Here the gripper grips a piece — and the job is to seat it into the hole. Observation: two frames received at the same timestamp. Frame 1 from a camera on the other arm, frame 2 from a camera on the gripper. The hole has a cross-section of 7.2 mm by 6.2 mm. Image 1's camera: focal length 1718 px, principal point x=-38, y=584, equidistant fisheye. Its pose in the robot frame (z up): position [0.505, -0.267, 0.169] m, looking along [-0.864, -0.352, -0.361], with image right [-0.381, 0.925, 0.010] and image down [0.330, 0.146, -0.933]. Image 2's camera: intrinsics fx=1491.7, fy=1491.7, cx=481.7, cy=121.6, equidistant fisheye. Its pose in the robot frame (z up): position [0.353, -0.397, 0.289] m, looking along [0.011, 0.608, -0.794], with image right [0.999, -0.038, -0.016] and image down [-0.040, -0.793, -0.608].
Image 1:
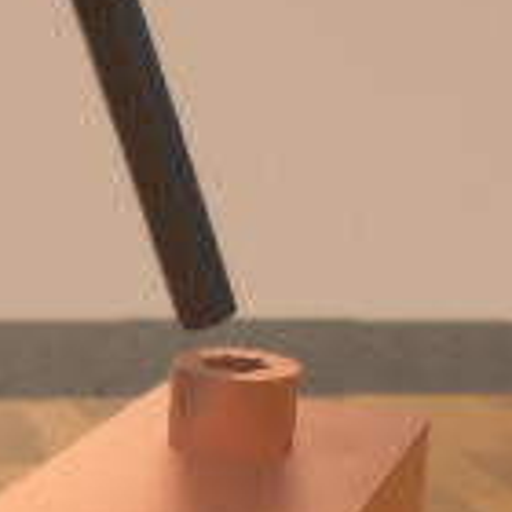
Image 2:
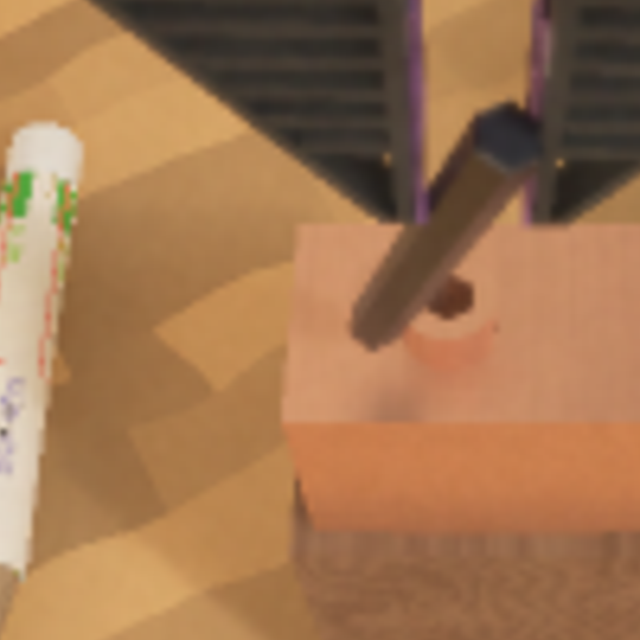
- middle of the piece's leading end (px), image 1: x=208, y=318
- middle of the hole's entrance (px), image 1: x=235, y=363
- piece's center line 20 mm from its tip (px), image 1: x=149, y=134
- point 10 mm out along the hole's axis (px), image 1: x=240, y=260
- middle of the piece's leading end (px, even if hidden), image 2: x=373, y=326
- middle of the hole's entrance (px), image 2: x=447, y=296
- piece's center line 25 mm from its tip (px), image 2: x=413, y=271
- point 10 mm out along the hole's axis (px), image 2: x=444, y=252
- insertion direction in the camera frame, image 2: [0.02, 0.61, 0.79]
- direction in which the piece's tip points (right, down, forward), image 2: [-0.23, 0.36, 0.90]
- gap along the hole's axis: 2.1 mm
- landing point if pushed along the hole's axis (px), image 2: x=374, y=334
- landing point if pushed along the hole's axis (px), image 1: x=207, y=339
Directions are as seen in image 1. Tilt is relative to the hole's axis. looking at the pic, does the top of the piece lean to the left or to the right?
left
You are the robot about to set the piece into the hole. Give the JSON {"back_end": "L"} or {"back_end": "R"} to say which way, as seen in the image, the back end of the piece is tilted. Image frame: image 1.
{"back_end": "L"}
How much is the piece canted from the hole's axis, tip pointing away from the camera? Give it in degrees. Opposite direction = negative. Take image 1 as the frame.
10
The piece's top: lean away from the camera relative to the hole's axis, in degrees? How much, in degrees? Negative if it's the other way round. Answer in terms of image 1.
-10
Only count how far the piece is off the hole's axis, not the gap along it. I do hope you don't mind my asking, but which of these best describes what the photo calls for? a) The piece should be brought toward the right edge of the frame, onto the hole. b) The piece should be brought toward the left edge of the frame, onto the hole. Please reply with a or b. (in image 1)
a
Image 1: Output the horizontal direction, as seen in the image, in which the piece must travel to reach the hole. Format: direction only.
right
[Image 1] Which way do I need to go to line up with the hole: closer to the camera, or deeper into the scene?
Closer to the camera.
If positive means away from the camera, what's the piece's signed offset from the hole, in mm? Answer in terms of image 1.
+9.9 mm
